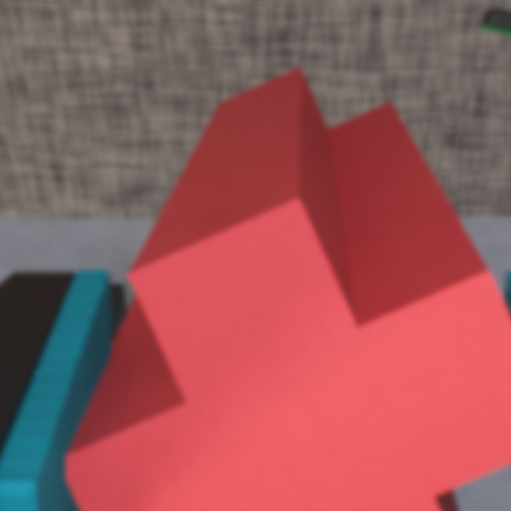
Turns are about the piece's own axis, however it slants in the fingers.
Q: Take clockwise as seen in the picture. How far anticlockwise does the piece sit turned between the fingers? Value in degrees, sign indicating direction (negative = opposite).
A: 24
